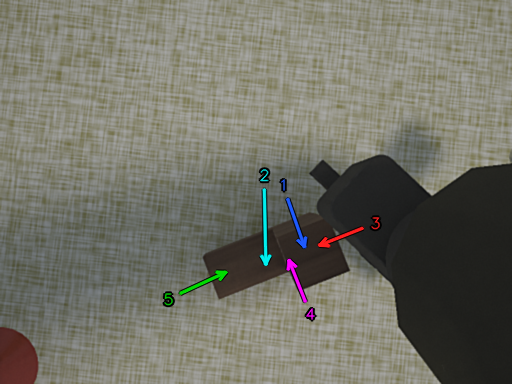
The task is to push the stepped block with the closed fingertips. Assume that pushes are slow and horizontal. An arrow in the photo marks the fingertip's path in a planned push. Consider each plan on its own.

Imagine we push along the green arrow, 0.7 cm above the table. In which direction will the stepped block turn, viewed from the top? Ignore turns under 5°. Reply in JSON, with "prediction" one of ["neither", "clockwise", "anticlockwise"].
{"prediction": "neither"}

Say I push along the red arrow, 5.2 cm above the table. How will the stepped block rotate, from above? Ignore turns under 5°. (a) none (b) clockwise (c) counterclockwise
a
